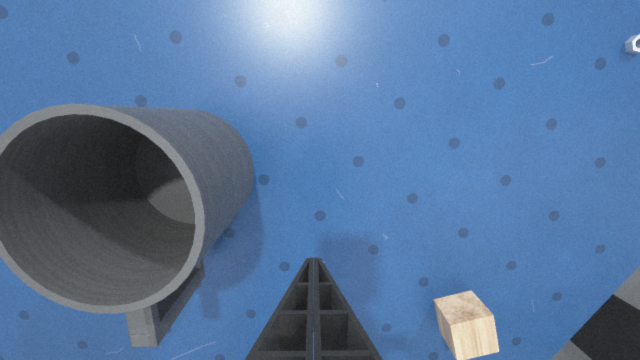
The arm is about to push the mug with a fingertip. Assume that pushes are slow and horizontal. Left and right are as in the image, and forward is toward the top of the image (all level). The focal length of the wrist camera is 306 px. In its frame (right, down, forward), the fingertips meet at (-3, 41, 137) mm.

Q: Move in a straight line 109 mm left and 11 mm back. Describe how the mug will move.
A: It slides, and turns clockwise by about 30° (seen from above).
